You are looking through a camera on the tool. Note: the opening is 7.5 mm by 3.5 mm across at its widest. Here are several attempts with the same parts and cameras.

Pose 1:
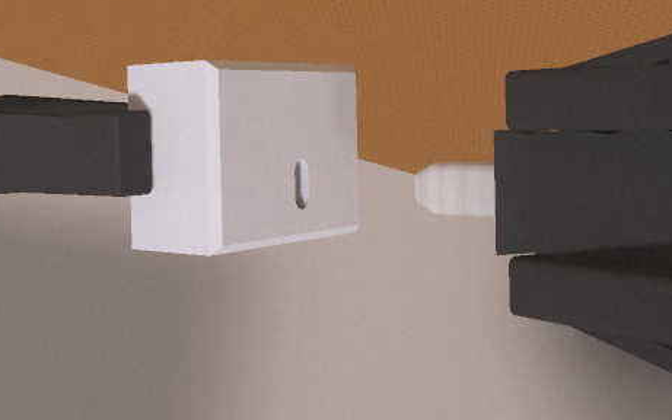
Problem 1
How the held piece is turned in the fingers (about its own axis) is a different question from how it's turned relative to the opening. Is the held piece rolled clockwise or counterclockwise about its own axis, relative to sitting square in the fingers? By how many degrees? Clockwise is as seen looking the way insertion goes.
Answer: 0.0°

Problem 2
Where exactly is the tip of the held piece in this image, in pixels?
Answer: (419,187)

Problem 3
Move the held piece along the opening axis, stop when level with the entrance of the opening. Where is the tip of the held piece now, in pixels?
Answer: (301,184)

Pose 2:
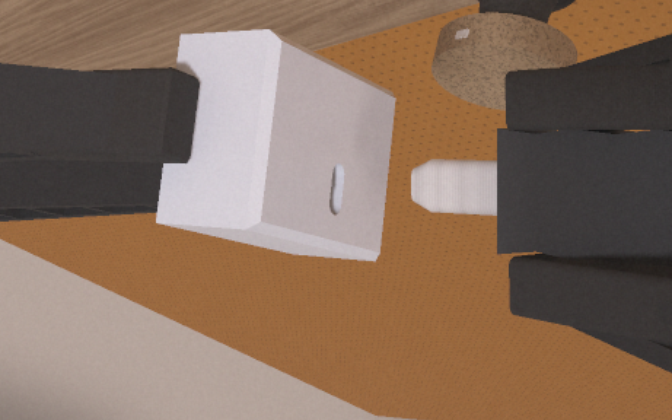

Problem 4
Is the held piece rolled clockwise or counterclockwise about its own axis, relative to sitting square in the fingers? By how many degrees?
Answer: 0.0°

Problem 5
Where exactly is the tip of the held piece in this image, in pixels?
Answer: (414,184)

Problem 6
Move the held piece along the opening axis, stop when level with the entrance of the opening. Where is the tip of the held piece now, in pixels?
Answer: (335,181)

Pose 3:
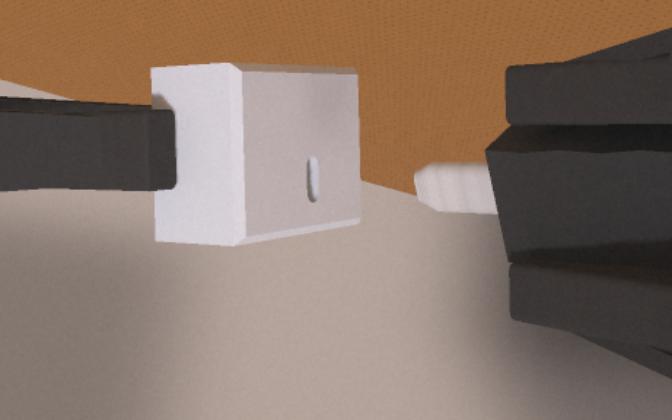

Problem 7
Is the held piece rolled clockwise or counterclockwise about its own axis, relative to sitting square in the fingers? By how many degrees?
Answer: Counterclockwise, 21.8°

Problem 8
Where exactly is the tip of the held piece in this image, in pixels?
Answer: (419,186)

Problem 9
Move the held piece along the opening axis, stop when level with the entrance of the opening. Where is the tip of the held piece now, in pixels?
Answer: (271,183)

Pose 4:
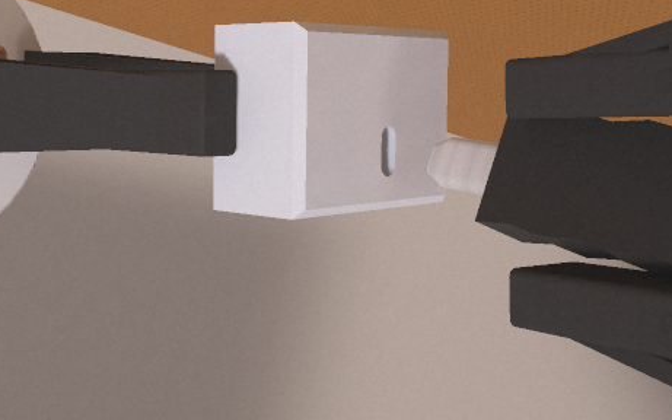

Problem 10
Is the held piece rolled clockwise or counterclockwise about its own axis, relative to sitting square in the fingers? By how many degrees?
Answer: Clockwise, 19.7°

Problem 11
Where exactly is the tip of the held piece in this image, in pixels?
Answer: (434,159)

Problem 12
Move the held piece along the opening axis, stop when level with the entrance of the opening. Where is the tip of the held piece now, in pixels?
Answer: (377,155)

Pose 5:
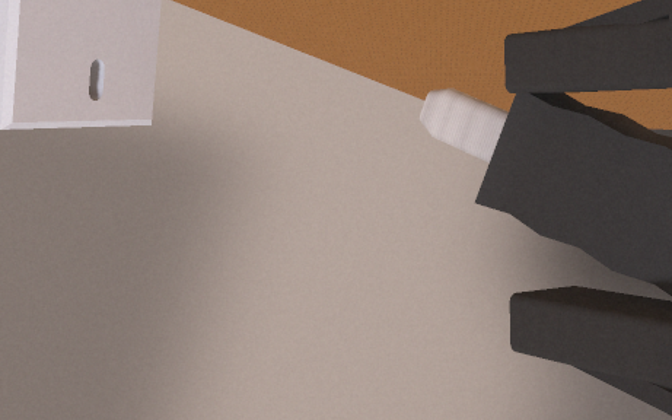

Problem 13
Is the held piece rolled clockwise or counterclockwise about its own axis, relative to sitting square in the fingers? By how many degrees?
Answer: Clockwise, 0.1°

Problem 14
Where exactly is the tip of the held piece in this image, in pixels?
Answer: (427,105)

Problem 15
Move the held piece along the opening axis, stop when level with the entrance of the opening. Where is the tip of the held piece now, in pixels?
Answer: (91,62)

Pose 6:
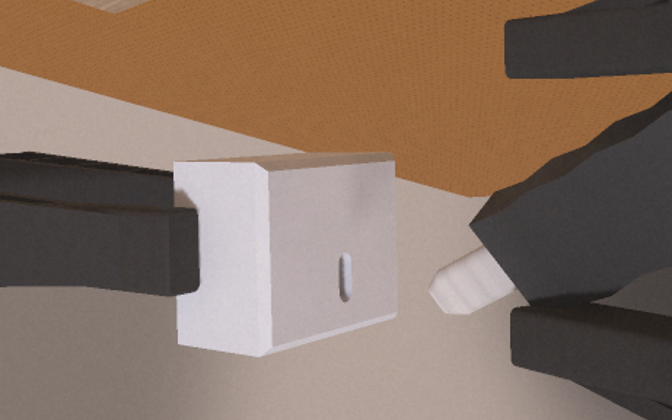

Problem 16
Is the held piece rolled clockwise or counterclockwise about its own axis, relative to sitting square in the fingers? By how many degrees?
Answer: Counterclockwise, 21.7°

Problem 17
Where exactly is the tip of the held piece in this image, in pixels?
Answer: (439,299)

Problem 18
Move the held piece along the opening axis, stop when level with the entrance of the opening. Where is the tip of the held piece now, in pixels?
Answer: (328,288)

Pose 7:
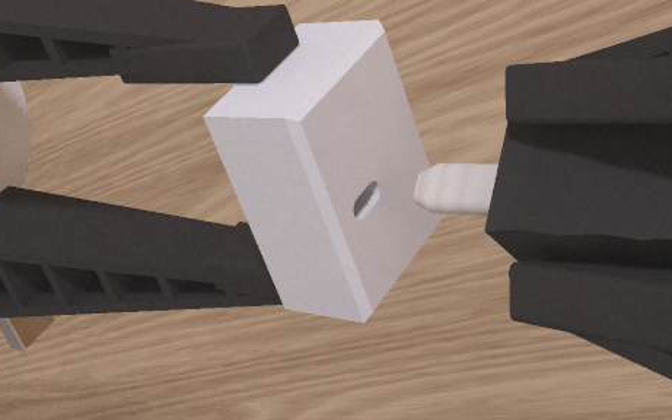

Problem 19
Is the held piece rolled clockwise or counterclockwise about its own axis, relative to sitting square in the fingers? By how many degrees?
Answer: Clockwise, 27.5°

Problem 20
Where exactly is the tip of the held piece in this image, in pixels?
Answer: (419,187)

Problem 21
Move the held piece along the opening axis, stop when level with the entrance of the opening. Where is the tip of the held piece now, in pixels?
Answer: (351,182)

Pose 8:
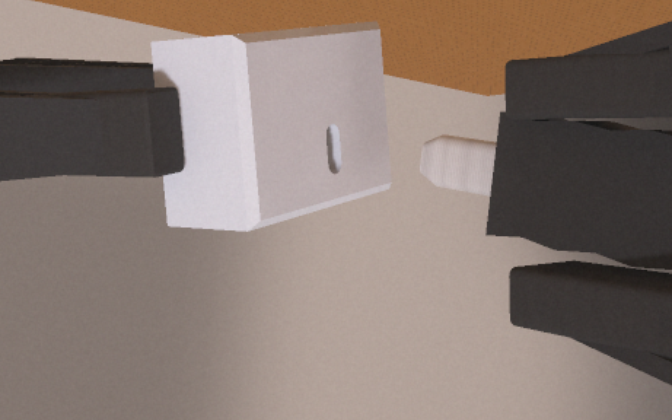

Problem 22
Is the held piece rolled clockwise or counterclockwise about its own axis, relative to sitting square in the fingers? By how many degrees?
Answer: Clockwise, 1.9°

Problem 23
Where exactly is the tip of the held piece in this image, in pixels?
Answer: (425,157)

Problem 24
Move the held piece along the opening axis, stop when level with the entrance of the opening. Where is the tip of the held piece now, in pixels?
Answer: (331,157)
